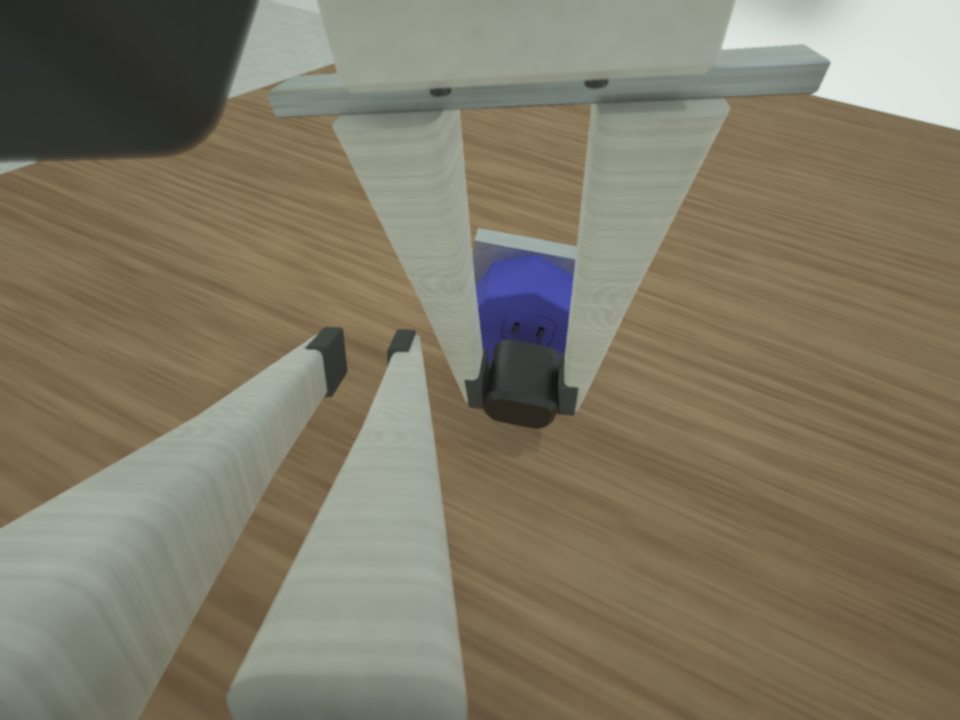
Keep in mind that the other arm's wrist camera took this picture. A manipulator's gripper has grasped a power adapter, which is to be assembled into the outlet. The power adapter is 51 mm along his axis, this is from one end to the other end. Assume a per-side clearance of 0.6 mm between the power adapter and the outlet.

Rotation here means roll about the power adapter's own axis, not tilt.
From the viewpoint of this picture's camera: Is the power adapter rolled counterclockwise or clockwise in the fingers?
clockwise
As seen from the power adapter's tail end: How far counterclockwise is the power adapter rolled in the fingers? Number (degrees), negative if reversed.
-11
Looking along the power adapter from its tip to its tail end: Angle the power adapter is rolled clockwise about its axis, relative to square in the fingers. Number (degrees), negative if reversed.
-11
